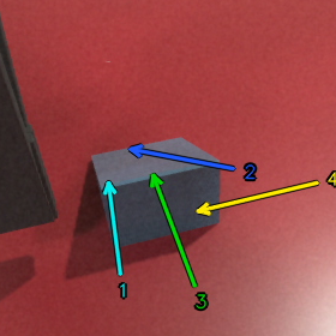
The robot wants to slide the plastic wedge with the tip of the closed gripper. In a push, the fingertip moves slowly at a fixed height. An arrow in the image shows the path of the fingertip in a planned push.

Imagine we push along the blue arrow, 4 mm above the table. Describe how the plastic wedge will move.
It slides, and turns counterclockwise by about 45° (seen from above).
